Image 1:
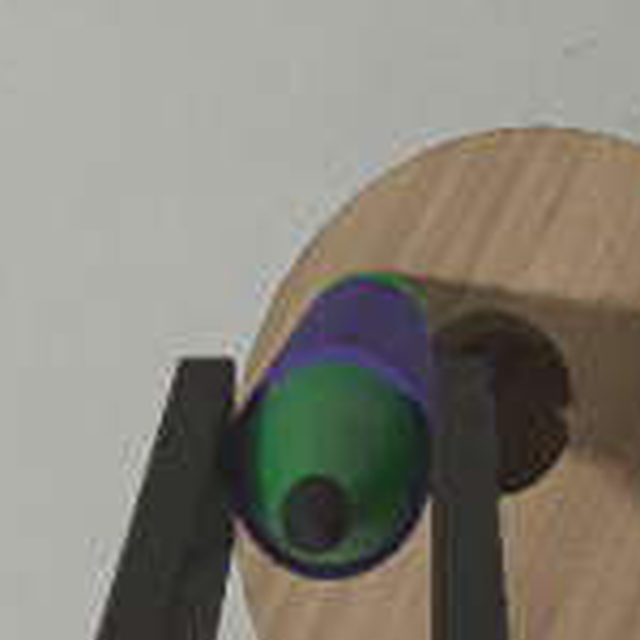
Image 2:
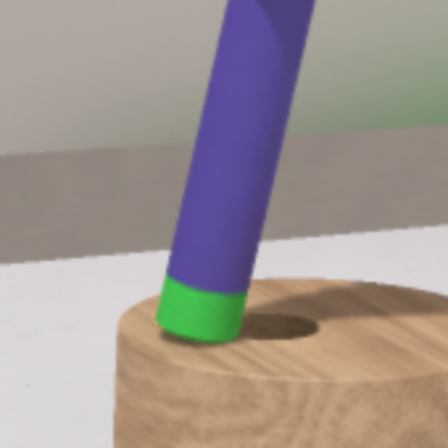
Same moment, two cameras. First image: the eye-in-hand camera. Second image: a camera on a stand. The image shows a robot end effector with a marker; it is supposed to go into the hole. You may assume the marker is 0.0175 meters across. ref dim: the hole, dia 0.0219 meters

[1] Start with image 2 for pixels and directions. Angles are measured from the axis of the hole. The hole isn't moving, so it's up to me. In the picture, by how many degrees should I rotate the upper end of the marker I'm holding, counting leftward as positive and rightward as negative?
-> 10°
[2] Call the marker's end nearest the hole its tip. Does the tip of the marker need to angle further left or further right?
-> Further right
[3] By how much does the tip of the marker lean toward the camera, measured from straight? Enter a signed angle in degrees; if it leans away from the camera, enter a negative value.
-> -2°
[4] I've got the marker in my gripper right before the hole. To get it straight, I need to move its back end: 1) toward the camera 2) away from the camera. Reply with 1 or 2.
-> 2
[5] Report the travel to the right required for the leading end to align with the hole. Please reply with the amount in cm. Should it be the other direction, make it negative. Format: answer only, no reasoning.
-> +1.5
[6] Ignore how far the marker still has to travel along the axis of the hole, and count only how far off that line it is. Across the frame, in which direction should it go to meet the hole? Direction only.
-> right
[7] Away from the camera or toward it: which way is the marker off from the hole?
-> toward
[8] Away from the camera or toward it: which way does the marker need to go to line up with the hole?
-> away
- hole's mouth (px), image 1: [490, 401]
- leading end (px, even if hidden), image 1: [366, 341]
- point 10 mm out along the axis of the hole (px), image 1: [487, 398]
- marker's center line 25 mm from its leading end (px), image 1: [358, 366]
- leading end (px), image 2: [196, 330]
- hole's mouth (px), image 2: [268, 326]
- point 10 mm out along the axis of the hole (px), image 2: [270, 280]
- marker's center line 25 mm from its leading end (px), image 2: [222, 215]
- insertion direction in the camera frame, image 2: [-0.06, 0.99, 0.12]
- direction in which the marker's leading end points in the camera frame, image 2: [-0.24, 0.96, 0.13]
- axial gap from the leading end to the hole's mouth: 0.2 cm
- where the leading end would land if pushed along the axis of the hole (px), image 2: [195, 337]
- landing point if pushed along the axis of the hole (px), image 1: [367, 342]
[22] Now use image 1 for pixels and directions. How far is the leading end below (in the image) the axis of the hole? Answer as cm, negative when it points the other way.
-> -0.7
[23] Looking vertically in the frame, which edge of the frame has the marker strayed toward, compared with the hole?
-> The top edge
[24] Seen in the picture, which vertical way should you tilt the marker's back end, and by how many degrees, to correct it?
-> Up, 10°
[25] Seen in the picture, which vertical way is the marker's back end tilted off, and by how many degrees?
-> Down, 10°
